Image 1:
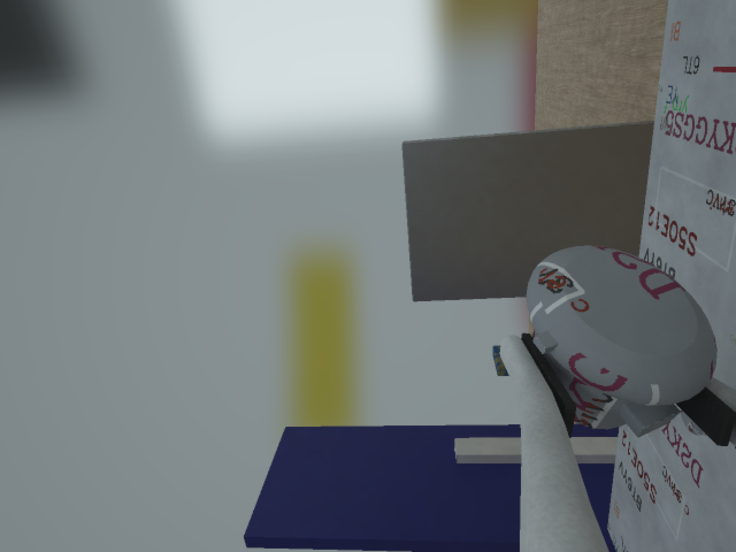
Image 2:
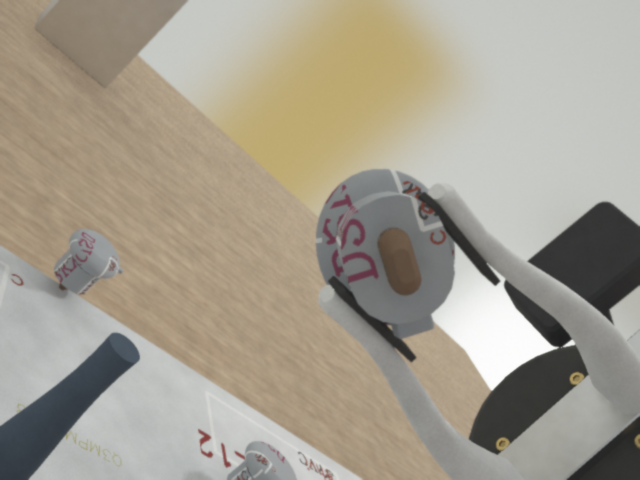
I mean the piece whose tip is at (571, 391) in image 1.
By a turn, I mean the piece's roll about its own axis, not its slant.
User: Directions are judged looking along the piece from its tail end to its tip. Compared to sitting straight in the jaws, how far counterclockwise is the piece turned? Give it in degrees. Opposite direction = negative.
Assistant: +26
